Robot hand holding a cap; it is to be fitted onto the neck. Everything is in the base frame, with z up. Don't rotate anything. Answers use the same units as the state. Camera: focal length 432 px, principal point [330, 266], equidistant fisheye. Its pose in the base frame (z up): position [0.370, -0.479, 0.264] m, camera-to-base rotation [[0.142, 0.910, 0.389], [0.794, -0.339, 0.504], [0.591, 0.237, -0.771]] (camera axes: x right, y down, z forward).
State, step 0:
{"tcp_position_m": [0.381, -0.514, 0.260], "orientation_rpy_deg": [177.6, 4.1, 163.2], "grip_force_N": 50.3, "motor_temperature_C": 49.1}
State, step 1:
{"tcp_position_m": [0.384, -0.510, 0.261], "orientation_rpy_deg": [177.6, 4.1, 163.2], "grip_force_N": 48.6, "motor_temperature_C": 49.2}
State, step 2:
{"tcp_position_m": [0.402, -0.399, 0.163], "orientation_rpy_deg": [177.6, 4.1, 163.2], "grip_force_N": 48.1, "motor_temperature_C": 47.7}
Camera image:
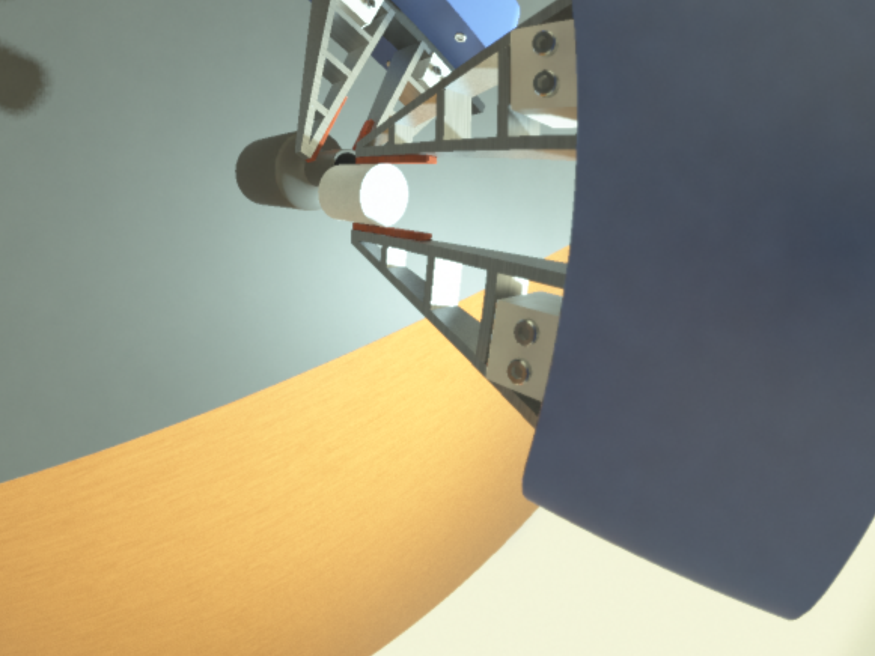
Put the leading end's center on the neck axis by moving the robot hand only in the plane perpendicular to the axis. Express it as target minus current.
[-0.007, 0.005, 0.000]

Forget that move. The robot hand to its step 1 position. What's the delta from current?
[-0.018, -0.111, 0.098]
